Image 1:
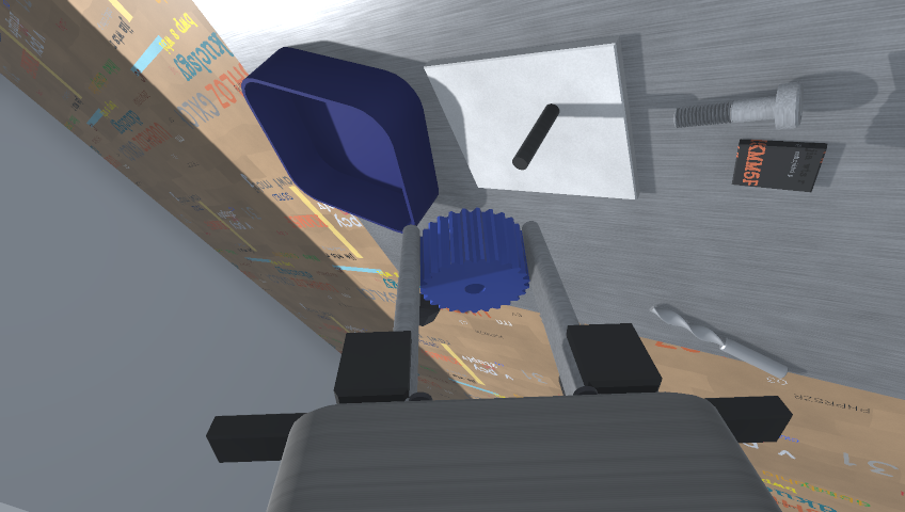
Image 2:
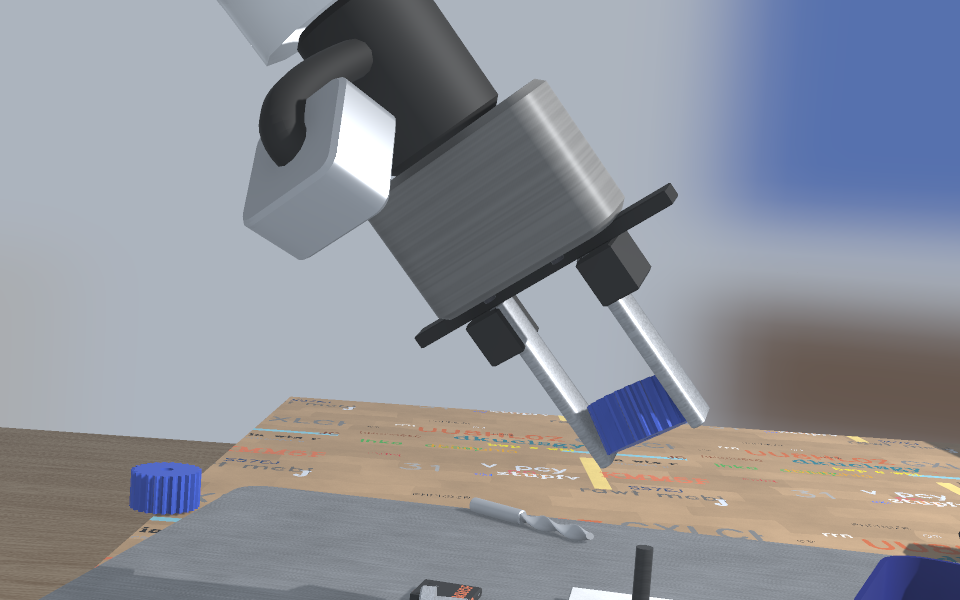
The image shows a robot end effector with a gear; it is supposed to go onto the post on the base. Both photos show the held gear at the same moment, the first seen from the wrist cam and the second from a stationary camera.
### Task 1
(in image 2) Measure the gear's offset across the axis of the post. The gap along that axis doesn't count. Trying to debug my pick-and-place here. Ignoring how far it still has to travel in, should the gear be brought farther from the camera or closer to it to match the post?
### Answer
Farther
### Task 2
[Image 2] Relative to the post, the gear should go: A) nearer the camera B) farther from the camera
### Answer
B
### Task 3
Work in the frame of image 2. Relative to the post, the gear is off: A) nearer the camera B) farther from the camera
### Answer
A
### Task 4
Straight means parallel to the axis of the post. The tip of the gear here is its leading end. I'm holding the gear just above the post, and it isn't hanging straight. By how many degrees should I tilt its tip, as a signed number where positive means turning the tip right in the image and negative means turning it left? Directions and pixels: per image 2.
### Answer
-28.7°
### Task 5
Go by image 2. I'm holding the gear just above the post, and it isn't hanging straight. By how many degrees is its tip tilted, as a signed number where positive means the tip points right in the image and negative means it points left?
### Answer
28.7°
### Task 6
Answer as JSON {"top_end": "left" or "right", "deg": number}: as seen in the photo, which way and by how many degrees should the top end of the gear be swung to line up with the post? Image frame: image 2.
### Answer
{"top_end": "right", "deg": 28.7}
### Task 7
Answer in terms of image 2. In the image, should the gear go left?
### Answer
No
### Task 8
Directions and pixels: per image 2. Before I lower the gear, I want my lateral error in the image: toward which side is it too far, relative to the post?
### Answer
The left.
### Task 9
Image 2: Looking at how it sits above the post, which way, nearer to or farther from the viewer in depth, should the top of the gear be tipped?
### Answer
Toward the viewer
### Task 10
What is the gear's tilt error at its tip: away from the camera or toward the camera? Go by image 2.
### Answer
The tip is off by 11.8° toward the camera.
